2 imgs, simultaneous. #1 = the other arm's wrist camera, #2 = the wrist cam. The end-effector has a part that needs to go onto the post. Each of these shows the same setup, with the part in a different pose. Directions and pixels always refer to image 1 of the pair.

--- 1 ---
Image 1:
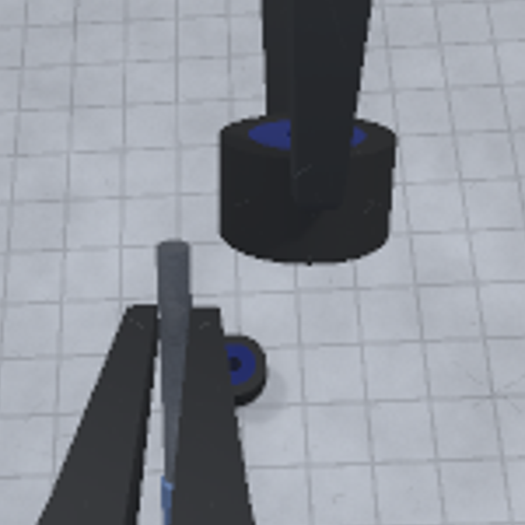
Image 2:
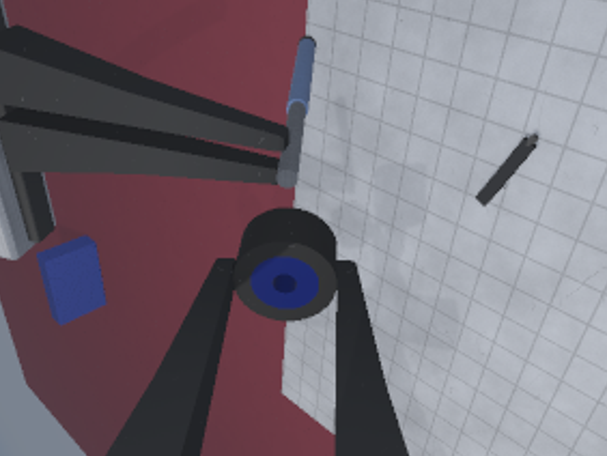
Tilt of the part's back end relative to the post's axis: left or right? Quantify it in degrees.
0°

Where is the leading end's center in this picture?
(303, 234)

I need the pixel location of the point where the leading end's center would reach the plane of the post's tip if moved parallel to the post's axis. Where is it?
(303, 242)

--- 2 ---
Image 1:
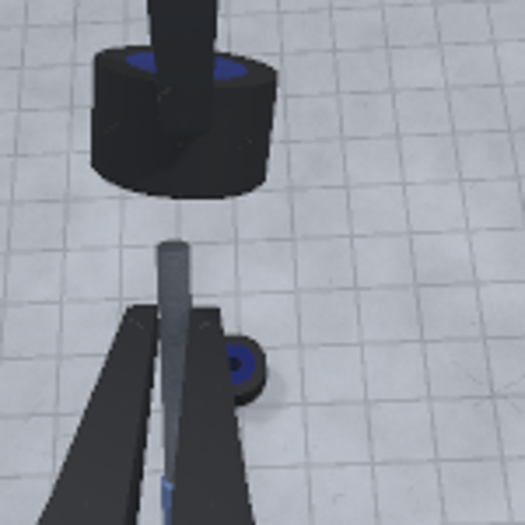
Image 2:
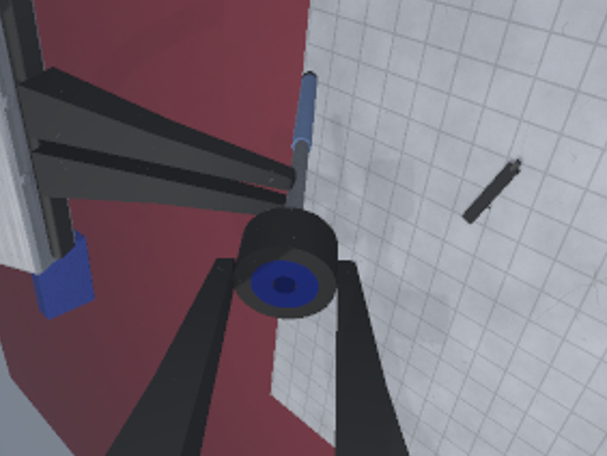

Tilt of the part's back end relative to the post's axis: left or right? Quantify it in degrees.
Right, 6°

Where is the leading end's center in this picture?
(178, 171)

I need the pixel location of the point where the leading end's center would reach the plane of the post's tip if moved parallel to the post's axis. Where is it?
(180, 246)

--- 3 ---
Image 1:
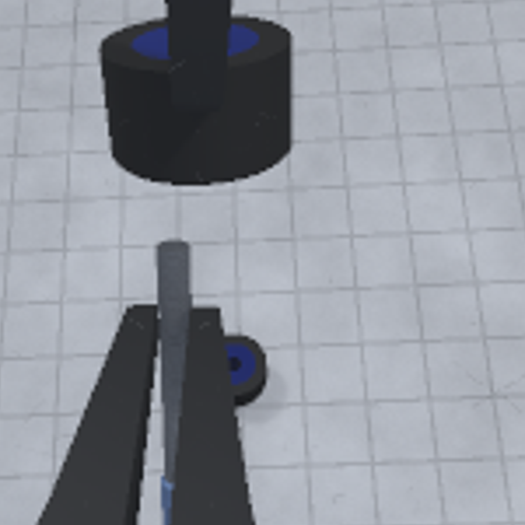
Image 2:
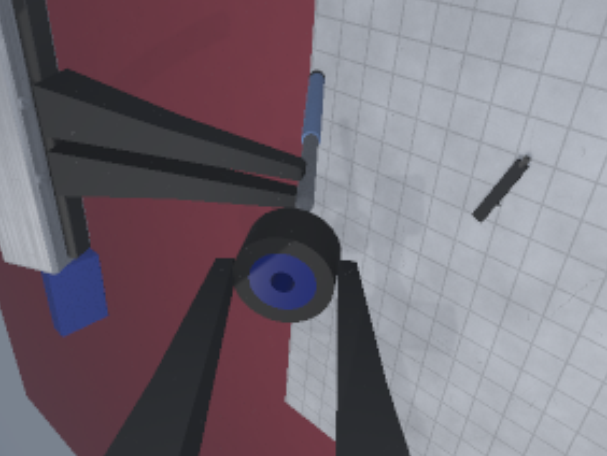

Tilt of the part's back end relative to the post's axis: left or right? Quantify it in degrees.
Left, 3°

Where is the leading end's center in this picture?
(202, 148)

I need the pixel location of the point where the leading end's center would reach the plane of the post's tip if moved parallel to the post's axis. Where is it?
(203, 250)

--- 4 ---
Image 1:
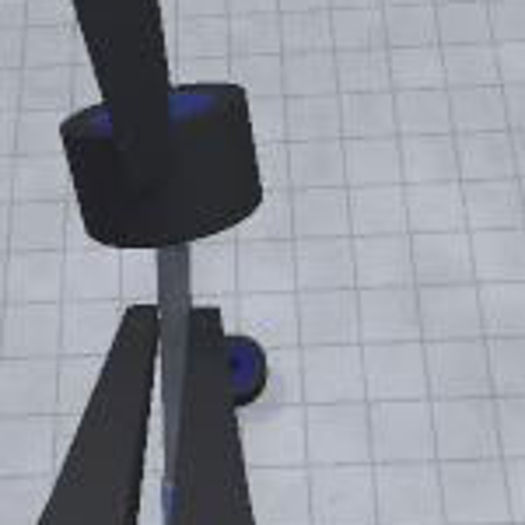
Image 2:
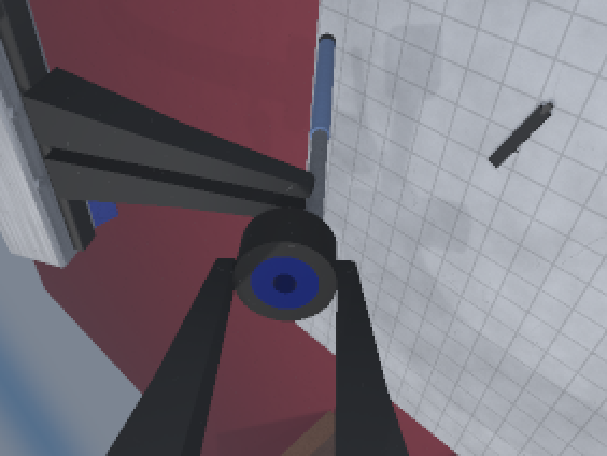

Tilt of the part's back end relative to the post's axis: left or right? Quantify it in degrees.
Left, 10°

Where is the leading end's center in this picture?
(174, 214)

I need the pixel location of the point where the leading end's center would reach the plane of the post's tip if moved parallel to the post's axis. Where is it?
(176, 261)

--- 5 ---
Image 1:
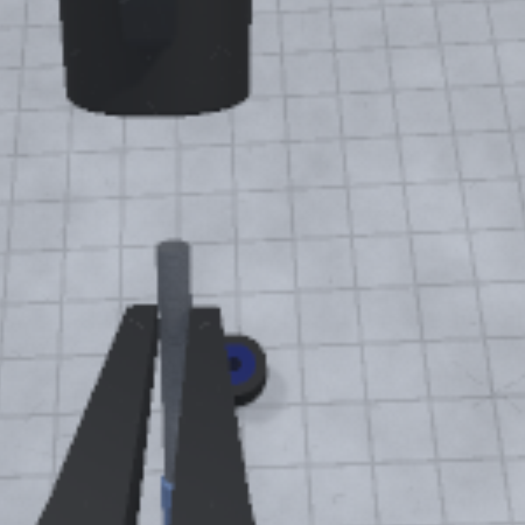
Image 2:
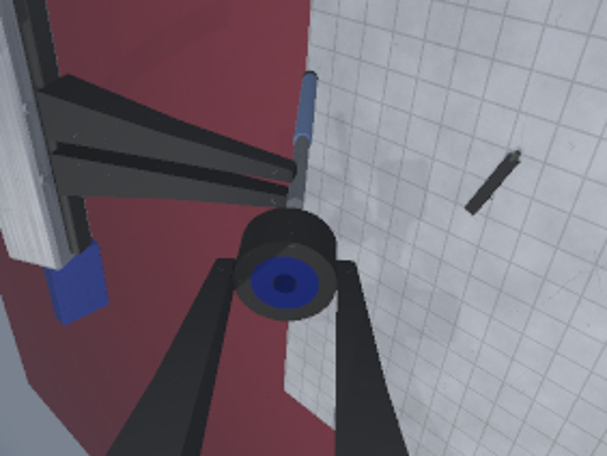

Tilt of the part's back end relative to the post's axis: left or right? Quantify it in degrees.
0°

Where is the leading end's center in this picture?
(159, 96)

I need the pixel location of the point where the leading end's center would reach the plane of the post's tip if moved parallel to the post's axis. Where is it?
(164, 246)

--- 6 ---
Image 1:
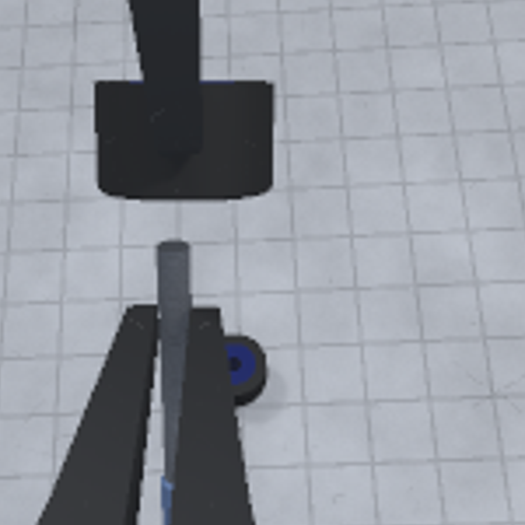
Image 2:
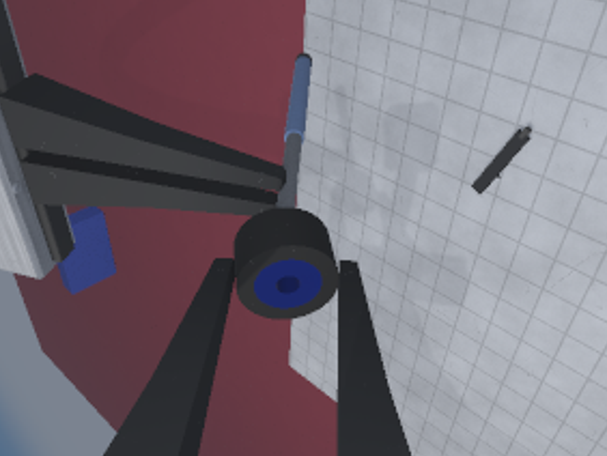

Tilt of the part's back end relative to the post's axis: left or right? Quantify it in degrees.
Right, 1°

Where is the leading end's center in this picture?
(185, 189)

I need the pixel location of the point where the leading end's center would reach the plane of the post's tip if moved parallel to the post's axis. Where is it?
(186, 246)
